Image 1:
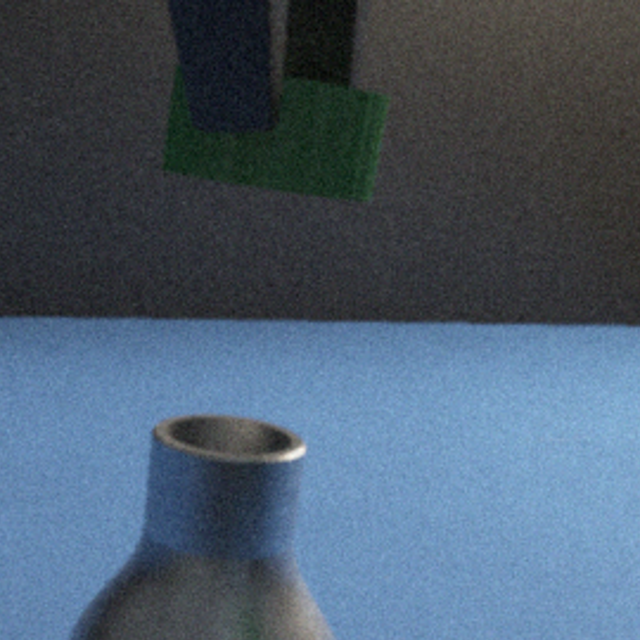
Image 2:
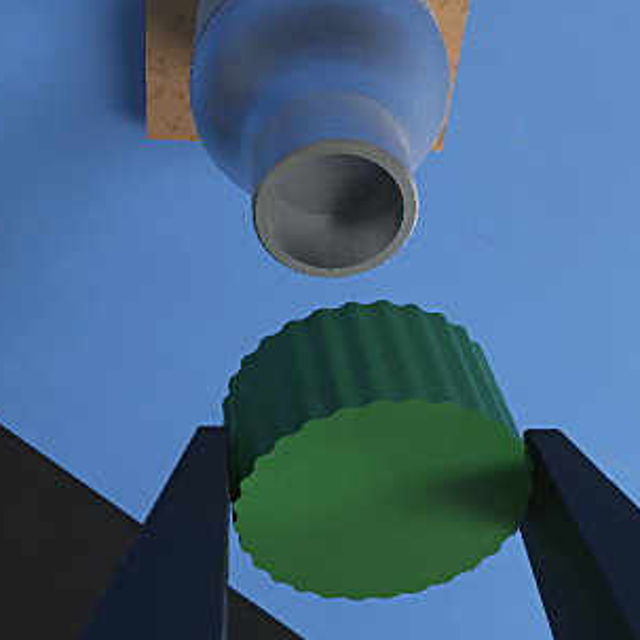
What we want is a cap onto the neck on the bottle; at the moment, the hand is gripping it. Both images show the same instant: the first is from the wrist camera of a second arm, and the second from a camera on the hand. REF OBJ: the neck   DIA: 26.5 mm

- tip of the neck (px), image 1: [228, 435]
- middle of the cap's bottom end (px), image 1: [265, 185]
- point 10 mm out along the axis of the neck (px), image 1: [235, 378]
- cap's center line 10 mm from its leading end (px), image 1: [276, 120]
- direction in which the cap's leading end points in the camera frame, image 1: [-0.14, 0.95, 0.29]
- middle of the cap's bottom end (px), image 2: [356, 406]
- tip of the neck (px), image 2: [335, 213]
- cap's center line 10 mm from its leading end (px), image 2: [372, 467]
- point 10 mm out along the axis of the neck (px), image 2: [340, 249]
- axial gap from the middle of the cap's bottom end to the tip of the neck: 42.1 mm
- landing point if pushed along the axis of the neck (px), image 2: [332, 222]
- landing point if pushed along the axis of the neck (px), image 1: [237, 437]
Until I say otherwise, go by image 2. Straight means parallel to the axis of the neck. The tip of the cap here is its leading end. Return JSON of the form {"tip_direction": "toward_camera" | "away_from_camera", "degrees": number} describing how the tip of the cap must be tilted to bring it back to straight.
{"tip_direction": "away_from_camera", "degrees": 2}
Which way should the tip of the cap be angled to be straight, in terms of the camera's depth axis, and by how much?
Away from the camera, 2°
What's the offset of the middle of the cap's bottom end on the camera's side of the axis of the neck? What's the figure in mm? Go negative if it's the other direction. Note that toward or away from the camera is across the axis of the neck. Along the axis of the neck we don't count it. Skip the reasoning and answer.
-1.7
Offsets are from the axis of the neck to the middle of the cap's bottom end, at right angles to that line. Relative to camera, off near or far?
Far
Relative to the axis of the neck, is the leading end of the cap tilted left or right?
left
